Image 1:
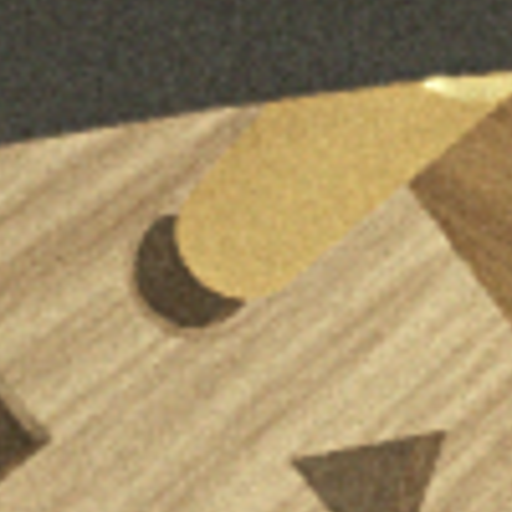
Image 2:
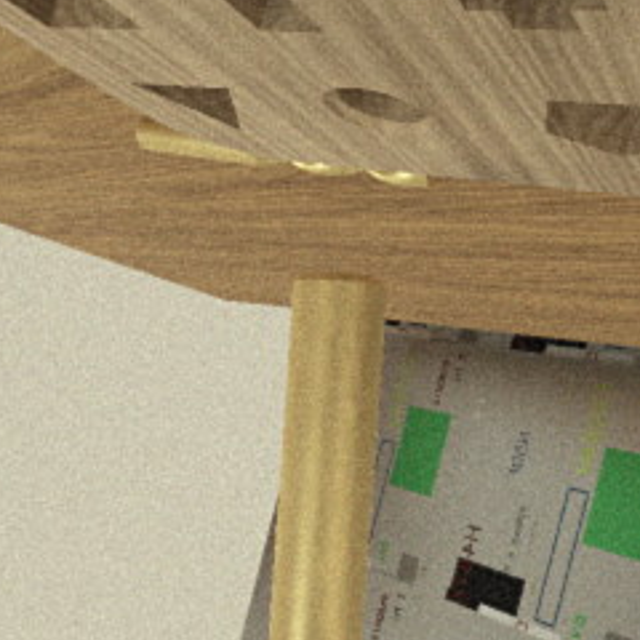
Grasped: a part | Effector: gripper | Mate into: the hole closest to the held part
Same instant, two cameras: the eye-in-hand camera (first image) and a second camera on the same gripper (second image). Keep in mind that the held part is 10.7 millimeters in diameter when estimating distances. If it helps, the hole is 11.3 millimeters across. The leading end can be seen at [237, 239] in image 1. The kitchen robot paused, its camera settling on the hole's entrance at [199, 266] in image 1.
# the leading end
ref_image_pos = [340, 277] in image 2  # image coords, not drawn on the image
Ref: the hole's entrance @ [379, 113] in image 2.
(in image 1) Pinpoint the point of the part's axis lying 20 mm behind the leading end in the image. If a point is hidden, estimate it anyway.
[321, 157]
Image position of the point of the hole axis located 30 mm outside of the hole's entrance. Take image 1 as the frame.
[313, 227]
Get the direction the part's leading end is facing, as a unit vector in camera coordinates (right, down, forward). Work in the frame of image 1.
[-0.47, 0.31, 0.83]
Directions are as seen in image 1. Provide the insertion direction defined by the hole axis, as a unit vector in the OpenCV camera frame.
[-0.48, 0.13, 0.87]
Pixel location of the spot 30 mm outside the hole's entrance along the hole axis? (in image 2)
[314, 362]
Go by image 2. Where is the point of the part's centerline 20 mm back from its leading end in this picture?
[328, 452]
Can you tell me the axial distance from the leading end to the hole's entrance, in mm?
20.0
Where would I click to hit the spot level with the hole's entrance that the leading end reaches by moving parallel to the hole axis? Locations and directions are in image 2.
[385, 106]
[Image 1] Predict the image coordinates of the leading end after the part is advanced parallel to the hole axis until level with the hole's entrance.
[169, 264]
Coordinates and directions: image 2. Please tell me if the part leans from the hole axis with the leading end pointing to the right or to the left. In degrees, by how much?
11 degrees left
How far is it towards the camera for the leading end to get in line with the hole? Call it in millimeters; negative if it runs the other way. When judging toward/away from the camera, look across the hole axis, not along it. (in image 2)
-2.8
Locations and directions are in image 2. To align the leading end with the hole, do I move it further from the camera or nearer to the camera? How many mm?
2.8 mm further
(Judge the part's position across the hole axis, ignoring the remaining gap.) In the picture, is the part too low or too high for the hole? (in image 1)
It's too high in the picture.
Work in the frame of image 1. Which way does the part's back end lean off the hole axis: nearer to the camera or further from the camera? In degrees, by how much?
4 degrees further
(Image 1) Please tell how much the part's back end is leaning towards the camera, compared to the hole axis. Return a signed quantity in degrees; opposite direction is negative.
-4
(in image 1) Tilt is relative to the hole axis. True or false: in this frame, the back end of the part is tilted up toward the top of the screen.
True
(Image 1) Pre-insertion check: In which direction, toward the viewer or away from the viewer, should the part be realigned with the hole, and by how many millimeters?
Away from the viewer, 2.6 mm
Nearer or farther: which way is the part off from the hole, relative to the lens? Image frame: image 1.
Nearer
